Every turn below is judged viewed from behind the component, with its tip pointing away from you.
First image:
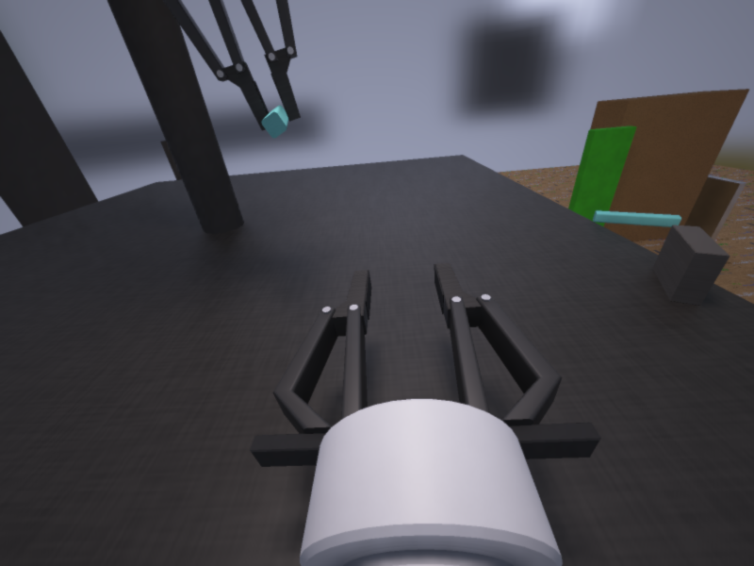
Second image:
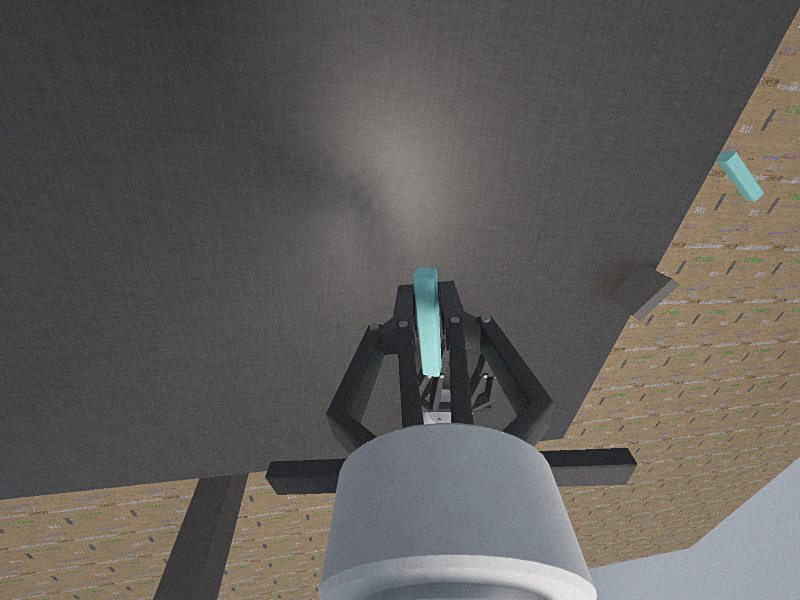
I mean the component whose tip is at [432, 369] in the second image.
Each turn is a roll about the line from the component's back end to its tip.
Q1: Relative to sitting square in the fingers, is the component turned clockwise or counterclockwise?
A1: Clockwise
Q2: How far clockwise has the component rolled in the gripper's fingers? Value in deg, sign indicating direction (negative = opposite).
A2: 15
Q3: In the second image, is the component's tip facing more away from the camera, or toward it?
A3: Away
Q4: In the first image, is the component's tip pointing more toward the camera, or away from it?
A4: Toward
